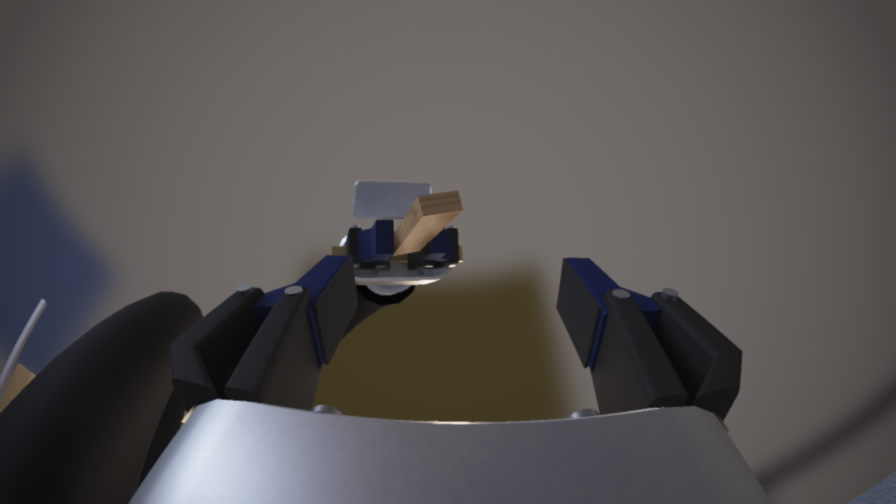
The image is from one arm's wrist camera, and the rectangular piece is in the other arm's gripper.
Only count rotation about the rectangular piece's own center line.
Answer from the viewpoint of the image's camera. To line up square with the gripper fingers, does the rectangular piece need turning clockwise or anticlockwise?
Clockwise
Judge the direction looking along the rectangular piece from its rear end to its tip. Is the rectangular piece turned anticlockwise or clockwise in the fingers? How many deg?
11 deg clockwise
